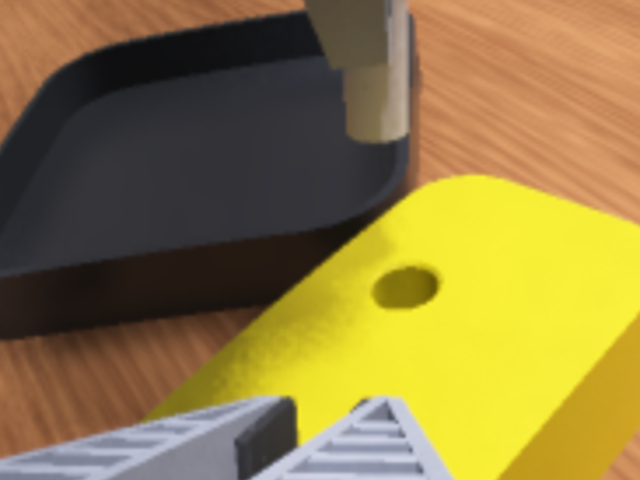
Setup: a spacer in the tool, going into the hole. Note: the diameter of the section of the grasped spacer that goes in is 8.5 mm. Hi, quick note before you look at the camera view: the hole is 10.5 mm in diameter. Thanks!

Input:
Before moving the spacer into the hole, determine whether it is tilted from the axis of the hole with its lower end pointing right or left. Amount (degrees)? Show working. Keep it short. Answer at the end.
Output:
Lower end at (377, 129)
10 mm back along its center line: (375, 61)
If it were straight, that would be at (367, 64)
The difference has a component of 8.5 px right
At about 7.64 px/mm, that's 8.5 / 7.64 = 1.1 mm
Its top leans asin(1.1 / 10) = 6° that way, so its lower end points left
=> 6 degrees left

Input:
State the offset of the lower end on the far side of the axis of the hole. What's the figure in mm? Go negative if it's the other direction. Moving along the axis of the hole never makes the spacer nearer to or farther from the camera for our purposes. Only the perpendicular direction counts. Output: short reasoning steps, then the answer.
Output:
Lower end at (377, 129), hole at (404, 284)
Gap along the axis ≈ 25.4 mm
Pushed straight in, it lands at (400, 273)
Its miss has a component of 12.1 px to the far side
Scale that way ≈ 4.05 px/mm
Offset = 12.1 / 4.05 = 3.0 mm
=> 3.0
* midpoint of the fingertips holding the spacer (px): (372, 35)
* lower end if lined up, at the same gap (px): (380, 139)
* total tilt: 7 degrees
